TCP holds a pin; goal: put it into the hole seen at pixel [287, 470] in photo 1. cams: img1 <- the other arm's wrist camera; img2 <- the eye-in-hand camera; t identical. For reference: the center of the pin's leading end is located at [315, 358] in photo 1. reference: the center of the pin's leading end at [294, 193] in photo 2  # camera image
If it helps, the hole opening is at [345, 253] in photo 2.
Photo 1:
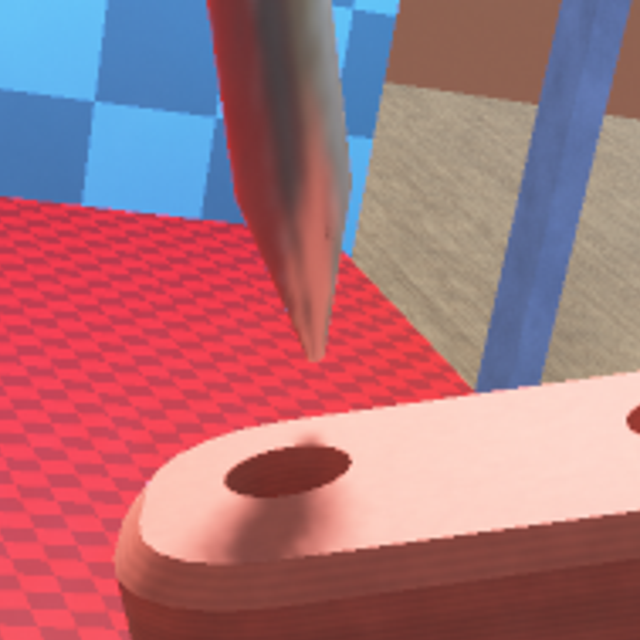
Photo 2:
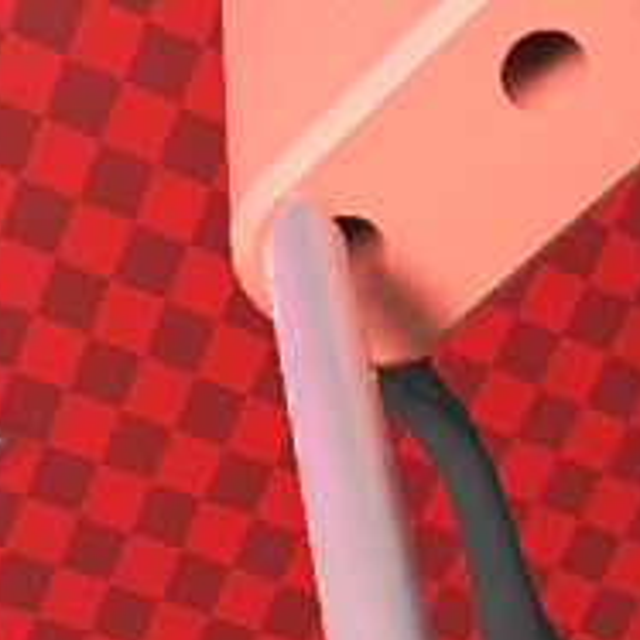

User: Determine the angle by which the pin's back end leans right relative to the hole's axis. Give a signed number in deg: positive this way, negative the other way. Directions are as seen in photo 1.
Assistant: 2

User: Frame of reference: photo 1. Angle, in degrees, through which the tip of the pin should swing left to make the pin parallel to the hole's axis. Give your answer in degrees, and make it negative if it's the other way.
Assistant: -2

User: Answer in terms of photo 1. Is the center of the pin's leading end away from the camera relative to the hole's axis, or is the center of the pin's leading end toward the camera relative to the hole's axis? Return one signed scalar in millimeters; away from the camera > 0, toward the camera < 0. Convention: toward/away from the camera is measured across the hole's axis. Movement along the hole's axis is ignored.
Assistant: 6.4

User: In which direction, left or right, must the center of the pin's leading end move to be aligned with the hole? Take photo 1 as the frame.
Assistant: left

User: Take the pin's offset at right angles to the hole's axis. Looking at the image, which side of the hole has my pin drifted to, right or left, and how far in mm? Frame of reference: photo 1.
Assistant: Right, 2.1 mm
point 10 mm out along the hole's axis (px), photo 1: [245, 242]
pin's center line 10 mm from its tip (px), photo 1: [286, 135]
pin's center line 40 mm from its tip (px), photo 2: [364, 560]
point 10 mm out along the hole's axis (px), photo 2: [354, 331]
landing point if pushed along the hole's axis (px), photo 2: [292, 175]
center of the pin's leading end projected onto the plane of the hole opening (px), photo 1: [324, 411]
